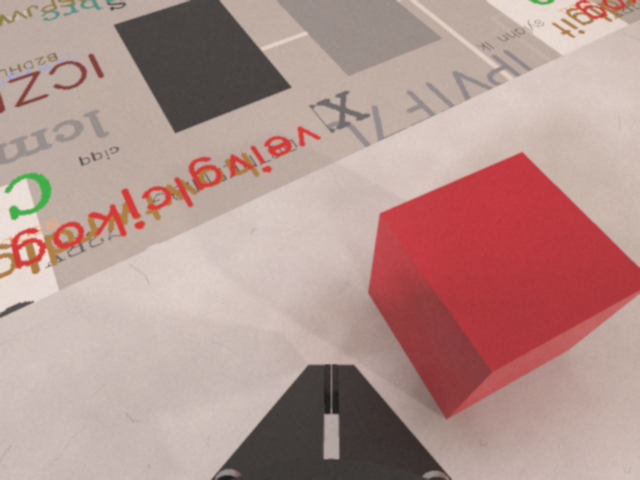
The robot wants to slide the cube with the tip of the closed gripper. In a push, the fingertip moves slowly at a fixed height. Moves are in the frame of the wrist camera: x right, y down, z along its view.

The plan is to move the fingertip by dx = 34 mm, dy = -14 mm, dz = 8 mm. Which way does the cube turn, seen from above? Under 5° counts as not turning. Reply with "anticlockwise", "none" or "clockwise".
none

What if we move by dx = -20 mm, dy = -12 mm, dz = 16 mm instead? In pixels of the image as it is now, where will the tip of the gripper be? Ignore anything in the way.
(275, 327)
